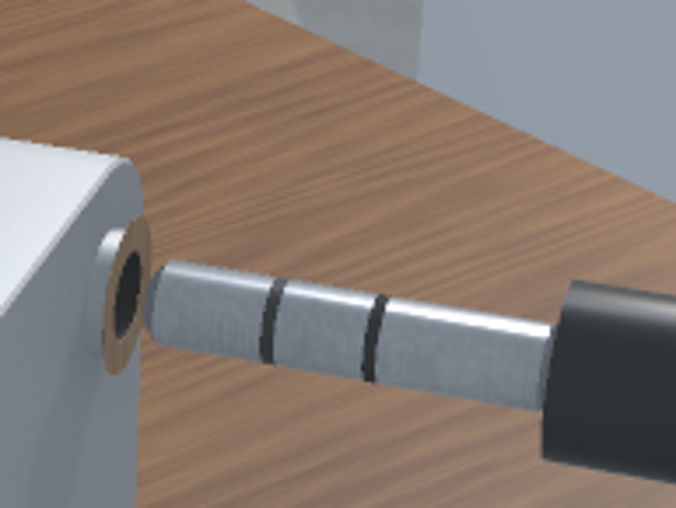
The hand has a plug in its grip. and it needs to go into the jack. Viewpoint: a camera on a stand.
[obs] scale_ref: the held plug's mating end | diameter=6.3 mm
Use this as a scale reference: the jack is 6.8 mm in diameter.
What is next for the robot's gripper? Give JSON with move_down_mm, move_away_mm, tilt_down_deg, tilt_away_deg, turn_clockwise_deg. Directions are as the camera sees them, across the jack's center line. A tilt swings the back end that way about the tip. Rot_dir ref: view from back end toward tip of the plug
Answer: {"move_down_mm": 0.0, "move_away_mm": 0.0, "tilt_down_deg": 0, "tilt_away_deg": 0, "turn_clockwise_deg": 0}

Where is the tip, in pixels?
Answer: (152, 300)

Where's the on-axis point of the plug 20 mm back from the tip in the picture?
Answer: (420, 346)

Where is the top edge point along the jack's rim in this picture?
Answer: (135, 250)

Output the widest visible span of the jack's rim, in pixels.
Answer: 92

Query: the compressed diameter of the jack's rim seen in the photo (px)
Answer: 23

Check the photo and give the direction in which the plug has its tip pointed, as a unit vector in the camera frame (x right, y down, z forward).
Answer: [-0.94, -0.16, 0.30]

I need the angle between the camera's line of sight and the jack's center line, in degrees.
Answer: 75

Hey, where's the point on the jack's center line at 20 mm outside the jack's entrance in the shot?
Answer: (393, 341)

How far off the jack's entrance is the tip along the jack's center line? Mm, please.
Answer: 2.0 mm

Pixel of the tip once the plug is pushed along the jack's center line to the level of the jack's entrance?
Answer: (127, 295)

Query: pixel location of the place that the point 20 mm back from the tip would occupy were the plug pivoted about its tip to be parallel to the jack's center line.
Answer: (420, 346)
